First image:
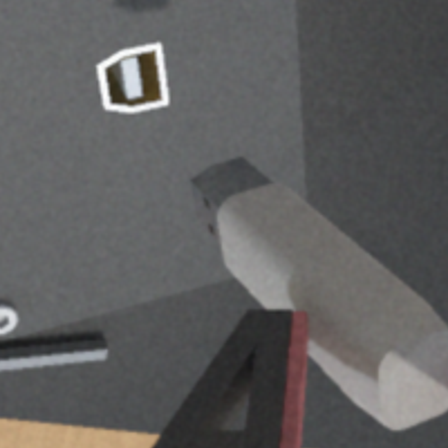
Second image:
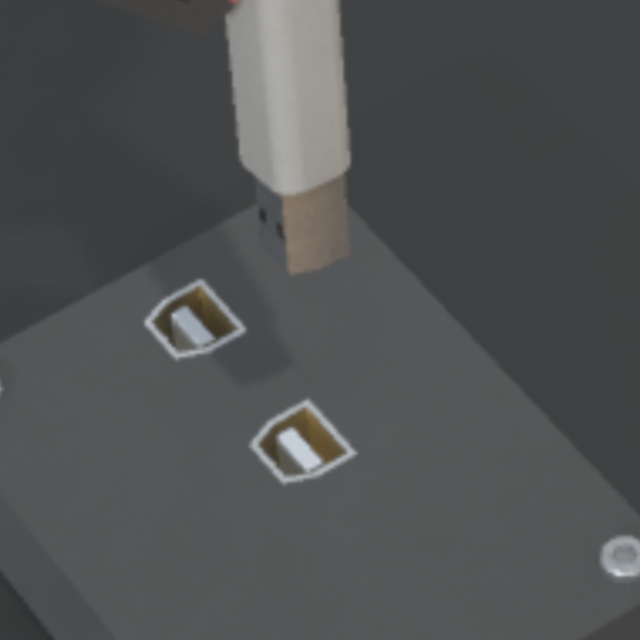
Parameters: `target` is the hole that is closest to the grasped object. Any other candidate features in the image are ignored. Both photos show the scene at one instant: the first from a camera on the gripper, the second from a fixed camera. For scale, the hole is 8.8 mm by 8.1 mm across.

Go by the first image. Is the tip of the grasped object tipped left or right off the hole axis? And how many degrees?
Left, 8°
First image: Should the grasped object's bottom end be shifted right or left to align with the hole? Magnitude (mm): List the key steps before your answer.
Tip at (219, 191), hole at (133, 80)
Gap along the axis ≈ 33.0 mm
Pushed straight in, it lands at (150, 74)
Its miss has a component of 17.7 px right
Scale that way ≈ 6.78 px/mm
Offset = 17.7 / 6.78 = 2.6 mm
So: Left, 2.6 mm
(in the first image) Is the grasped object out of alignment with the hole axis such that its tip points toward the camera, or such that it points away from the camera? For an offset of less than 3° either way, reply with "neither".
Away
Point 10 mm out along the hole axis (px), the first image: (151, 113)
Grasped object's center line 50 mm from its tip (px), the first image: (418, 378)
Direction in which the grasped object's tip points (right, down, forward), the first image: [-0.48, -0.40, 0.78]
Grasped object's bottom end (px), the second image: (303, 251)
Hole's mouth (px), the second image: (299, 445)
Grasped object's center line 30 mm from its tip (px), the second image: (283, 24)
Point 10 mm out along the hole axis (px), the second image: (295, 393)
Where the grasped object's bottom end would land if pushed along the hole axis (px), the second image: (315, 432)
